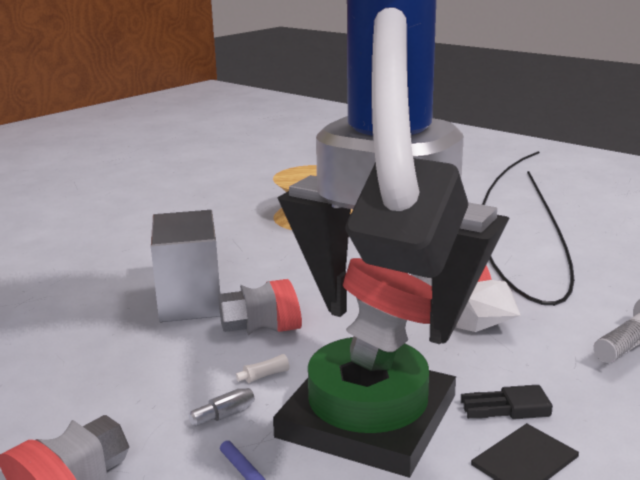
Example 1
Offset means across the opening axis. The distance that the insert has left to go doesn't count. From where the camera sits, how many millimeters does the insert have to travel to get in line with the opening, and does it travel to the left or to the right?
3 mm, to the left
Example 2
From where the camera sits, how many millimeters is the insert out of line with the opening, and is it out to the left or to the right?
3 mm, to the right
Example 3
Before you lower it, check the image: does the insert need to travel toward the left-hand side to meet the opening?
Yes
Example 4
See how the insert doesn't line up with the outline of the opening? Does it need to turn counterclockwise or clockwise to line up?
counterclockwise
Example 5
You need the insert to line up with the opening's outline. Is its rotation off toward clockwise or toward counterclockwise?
It's off toward clockwise.
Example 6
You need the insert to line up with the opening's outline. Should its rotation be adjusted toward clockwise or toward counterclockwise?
It should be adjusted toward counterclockwise.
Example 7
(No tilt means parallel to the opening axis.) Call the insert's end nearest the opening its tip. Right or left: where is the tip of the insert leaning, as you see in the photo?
left
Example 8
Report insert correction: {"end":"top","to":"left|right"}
{"end":"top","to":"left"}
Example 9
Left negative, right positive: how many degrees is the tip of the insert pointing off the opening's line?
-15°
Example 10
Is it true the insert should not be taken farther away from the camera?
Yes
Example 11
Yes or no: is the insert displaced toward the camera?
No
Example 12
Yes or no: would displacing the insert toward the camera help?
Yes
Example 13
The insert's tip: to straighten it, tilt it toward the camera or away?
Away, by 5°.
